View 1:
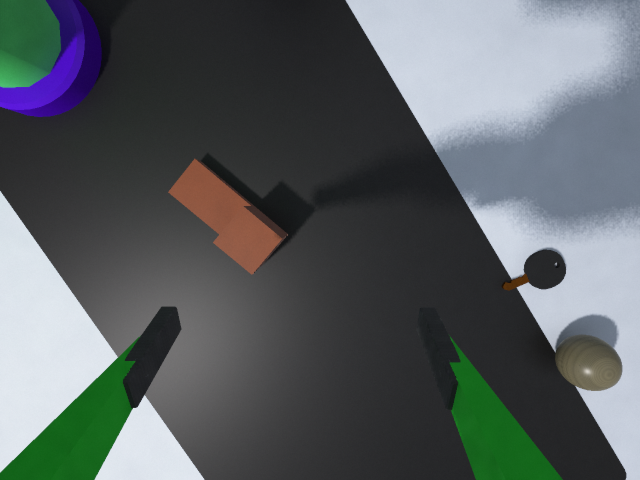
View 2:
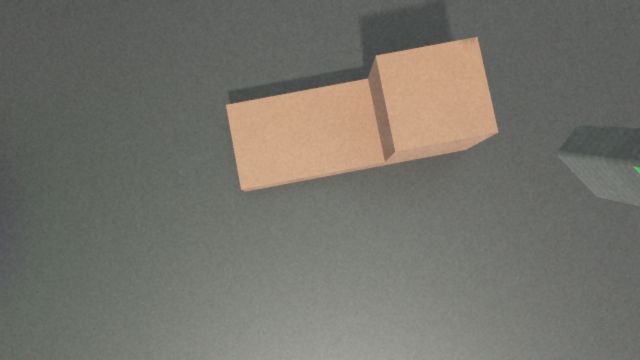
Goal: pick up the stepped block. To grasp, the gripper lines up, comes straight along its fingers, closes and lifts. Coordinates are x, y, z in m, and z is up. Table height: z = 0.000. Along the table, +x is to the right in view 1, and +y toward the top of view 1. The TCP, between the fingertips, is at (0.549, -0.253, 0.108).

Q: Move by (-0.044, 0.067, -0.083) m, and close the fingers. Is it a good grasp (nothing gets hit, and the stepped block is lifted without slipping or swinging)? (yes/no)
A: no

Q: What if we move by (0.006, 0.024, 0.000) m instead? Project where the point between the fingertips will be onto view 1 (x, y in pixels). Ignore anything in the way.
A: (313, 262)

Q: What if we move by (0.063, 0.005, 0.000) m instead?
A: (449, 306)
